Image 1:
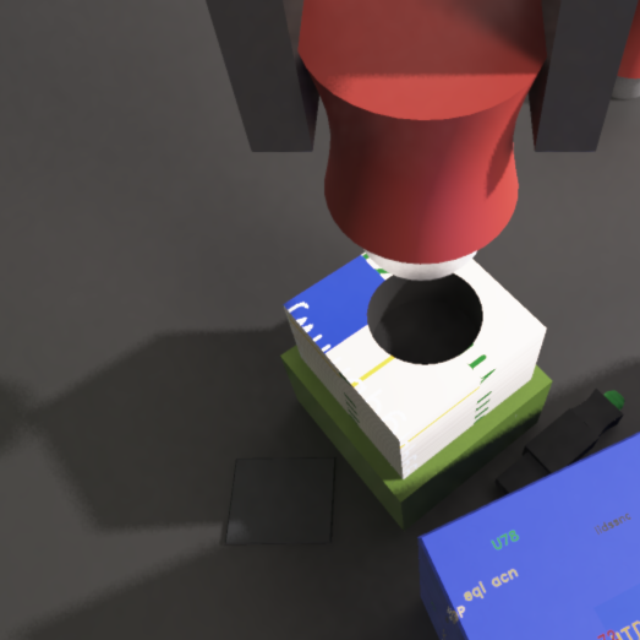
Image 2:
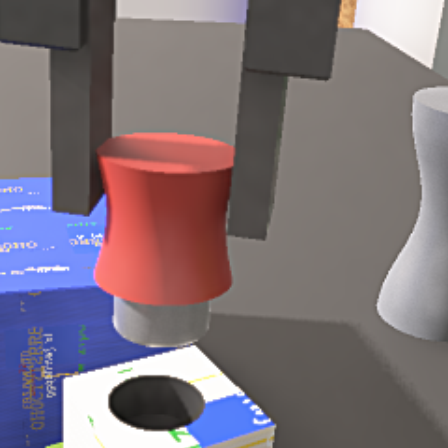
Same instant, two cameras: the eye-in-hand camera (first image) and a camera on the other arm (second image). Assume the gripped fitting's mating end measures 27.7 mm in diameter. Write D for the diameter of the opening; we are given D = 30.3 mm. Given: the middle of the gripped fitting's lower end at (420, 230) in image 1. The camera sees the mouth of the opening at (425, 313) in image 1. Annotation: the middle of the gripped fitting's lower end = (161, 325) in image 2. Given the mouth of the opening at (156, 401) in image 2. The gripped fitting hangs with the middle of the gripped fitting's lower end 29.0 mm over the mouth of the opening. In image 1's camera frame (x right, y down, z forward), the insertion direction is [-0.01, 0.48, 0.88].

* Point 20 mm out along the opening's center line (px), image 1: (424, 267)
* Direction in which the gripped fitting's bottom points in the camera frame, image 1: [-0.02, 0.43, 0.90]
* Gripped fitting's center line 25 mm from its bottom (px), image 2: (165, 245)
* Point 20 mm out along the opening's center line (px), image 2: (159, 346)
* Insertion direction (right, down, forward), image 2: [-0.08, 0.90, 0.44]
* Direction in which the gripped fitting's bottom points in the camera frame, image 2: [-0.07, 0.92, 0.38]
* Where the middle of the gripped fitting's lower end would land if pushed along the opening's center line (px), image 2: (157, 408)
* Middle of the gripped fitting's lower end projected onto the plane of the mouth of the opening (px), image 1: (421, 302)
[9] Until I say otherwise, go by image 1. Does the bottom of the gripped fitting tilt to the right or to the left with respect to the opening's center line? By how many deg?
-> 1° left
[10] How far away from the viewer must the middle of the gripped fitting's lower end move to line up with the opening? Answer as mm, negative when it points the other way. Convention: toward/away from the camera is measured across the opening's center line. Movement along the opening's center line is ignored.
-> -3.4
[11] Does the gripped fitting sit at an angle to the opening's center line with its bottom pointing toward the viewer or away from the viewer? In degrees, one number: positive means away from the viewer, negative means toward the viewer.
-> 4
